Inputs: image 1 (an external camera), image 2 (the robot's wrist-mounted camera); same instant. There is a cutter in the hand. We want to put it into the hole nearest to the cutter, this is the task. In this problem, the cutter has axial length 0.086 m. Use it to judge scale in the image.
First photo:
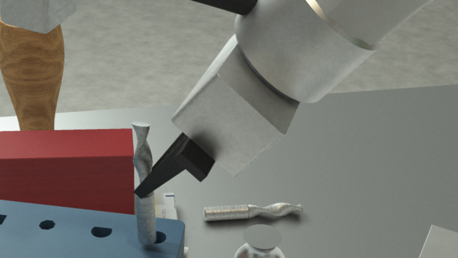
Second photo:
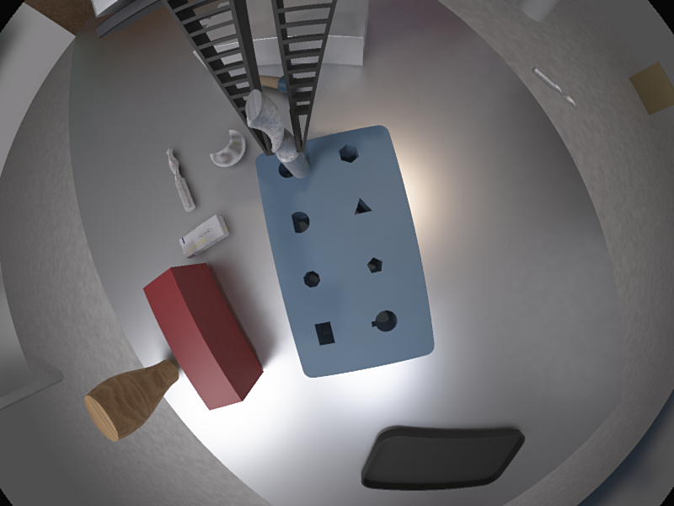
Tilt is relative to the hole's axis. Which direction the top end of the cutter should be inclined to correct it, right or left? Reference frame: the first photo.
It should be inclined to the right.

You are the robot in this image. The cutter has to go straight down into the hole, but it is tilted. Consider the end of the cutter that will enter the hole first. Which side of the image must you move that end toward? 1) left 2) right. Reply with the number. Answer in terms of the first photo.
1

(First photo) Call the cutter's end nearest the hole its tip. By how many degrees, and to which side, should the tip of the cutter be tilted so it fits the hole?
3° to the left

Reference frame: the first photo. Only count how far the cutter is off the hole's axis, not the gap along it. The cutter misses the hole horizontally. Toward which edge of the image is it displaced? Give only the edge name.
left

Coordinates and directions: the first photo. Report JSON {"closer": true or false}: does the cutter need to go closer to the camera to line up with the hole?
{"closer": false}

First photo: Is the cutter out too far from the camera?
No
